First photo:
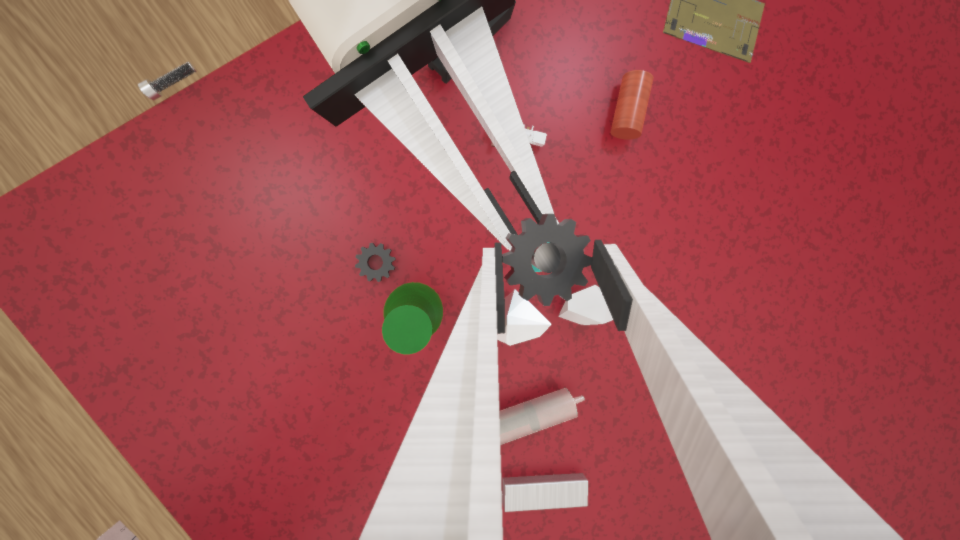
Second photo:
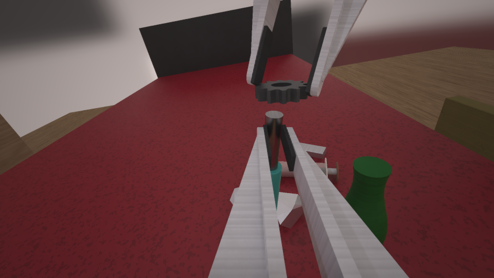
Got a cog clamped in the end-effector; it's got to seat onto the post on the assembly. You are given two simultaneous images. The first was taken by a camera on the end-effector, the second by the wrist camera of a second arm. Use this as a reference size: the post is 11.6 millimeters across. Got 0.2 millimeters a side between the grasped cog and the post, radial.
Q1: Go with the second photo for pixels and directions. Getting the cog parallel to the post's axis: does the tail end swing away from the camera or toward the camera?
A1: toward
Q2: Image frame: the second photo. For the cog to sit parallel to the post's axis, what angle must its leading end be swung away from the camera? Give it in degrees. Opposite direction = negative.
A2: 6
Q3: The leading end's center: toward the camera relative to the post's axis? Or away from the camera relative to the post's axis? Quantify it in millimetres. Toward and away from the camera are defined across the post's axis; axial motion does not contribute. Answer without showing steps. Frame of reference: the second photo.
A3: 1.9 mm toward
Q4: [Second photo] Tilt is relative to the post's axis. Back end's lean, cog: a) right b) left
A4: b
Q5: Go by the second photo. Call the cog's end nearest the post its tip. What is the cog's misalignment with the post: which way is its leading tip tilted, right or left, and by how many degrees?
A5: Right, 5 degrees
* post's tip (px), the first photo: (549, 257)
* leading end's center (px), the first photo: (543, 258)
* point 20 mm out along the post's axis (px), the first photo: (557, 260)
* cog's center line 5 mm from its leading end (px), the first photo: (547, 259)
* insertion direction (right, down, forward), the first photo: [0.04, -0.08, 1.00]
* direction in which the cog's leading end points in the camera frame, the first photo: [-0.09, -0.13, 0.99]
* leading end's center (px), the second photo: (281, 96)
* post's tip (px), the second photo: (274, 114)
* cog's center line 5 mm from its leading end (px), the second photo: (281, 88)
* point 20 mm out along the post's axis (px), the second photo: (276, 83)
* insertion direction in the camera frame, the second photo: [0.00, 0.84, 0.54]
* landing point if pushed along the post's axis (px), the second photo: (279, 115)
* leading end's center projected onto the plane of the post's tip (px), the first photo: (539, 256)
